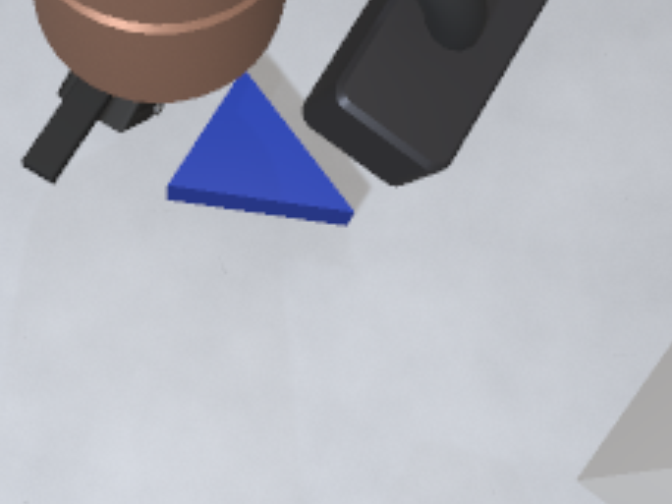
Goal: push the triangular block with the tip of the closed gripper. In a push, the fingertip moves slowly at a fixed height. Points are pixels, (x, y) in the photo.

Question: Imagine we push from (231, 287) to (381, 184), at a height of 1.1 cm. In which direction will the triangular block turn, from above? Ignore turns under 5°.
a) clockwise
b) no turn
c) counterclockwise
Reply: c
